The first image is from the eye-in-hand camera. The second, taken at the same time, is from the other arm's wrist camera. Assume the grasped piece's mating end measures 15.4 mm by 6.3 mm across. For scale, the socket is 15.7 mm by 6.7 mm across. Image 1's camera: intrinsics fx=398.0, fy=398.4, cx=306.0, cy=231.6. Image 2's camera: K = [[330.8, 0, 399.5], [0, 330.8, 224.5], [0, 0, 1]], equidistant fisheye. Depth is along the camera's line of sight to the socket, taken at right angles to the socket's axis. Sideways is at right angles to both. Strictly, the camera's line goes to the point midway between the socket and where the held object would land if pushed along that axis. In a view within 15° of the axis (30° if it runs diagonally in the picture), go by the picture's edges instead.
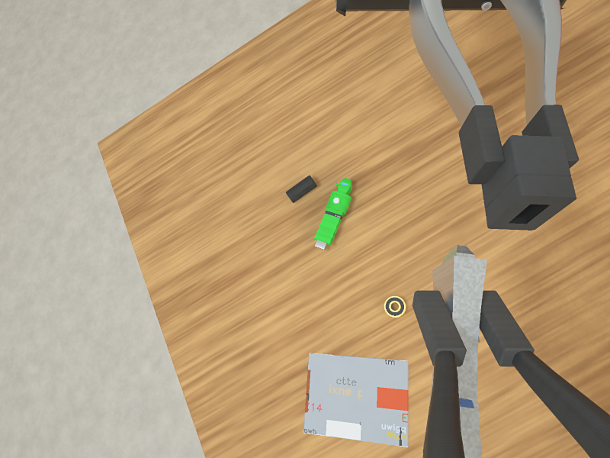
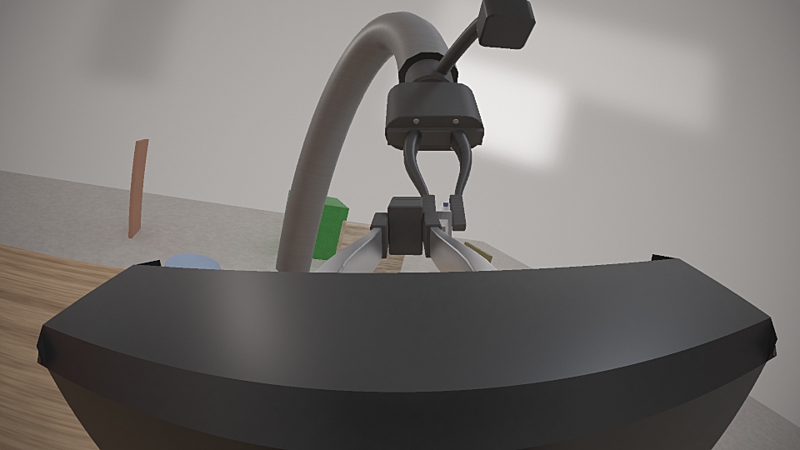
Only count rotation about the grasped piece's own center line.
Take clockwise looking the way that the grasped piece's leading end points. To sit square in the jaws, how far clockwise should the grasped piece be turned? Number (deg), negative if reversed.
1
